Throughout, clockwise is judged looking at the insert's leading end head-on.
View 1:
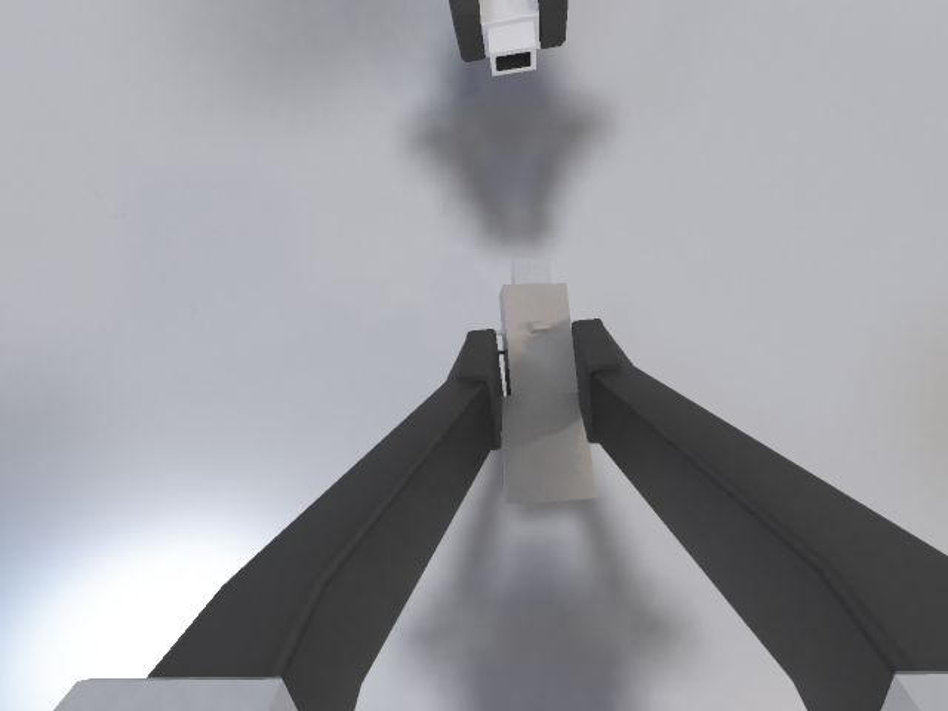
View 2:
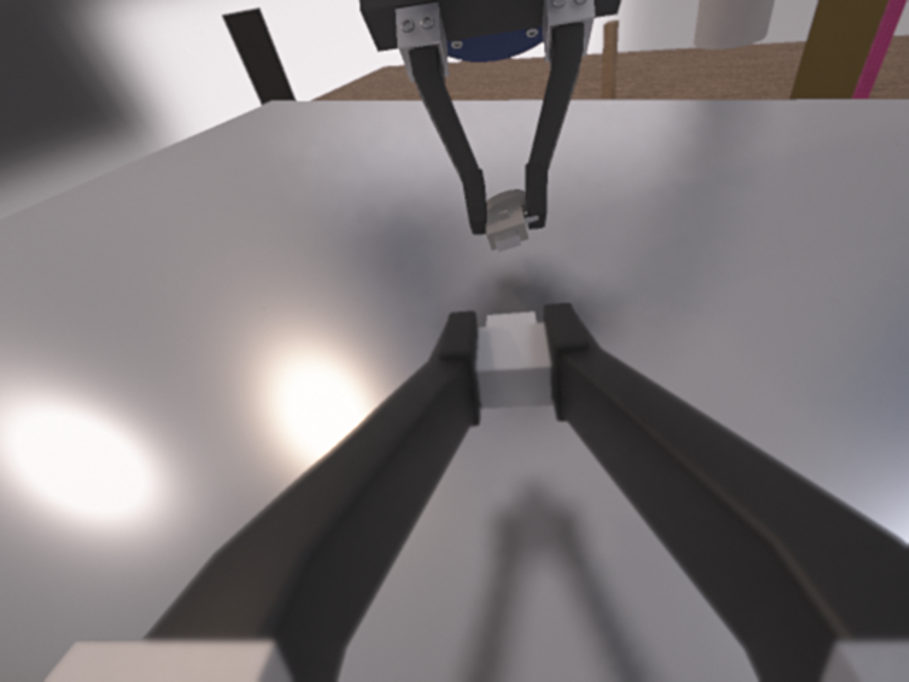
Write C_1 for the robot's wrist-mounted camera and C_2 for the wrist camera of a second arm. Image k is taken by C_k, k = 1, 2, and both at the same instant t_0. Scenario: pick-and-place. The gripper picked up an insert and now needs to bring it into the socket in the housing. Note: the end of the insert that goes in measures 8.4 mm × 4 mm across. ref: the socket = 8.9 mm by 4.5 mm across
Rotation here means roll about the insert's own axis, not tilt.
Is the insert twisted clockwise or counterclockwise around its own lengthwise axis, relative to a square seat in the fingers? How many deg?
13° counterclockwise

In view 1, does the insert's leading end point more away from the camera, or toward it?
Away

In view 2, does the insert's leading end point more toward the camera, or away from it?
Toward

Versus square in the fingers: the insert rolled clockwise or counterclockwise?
Counterclockwise
